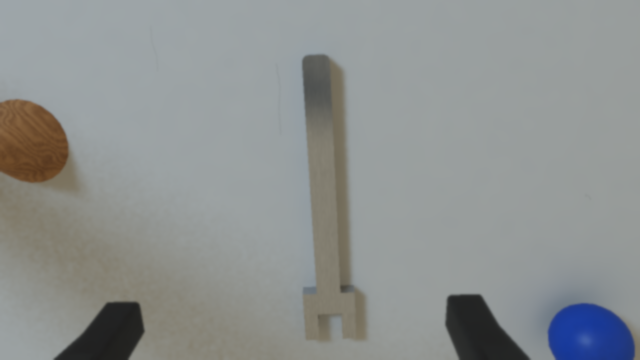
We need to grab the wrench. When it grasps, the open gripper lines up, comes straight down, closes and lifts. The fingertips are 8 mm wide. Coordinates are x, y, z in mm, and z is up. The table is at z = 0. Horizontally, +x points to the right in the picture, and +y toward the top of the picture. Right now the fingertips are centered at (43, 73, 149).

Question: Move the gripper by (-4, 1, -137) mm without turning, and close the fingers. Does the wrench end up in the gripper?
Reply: No

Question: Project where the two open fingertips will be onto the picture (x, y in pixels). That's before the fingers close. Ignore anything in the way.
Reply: (228, 166) and (374, 163)

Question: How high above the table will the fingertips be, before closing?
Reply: 12 mm
